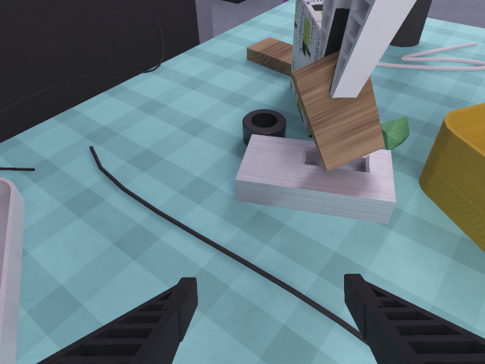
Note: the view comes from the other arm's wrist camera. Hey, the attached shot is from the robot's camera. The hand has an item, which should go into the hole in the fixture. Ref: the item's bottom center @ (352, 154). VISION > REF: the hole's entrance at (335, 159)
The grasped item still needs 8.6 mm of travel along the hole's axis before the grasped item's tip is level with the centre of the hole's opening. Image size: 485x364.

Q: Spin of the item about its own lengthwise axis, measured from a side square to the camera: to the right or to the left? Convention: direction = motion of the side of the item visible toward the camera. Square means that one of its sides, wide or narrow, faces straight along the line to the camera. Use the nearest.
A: right

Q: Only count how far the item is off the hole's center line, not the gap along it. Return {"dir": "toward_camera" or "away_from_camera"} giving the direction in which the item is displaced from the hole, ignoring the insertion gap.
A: {"dir": "toward_camera"}

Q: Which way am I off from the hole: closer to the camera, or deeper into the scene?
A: Closer to the camera.

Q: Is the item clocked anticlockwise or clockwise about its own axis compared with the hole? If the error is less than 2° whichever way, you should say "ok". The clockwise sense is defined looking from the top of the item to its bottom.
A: anticlockwise

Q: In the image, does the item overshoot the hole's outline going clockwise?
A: No.

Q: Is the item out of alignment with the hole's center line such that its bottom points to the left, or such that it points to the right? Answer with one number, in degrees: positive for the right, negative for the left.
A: +21

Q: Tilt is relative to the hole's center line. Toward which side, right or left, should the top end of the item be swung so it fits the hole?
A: right
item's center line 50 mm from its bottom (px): (333, 90)
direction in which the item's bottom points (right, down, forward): [0.39, 0.70, 0.59]
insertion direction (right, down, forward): [0.03, 0.73, 0.68]
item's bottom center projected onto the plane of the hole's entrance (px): (349, 164)
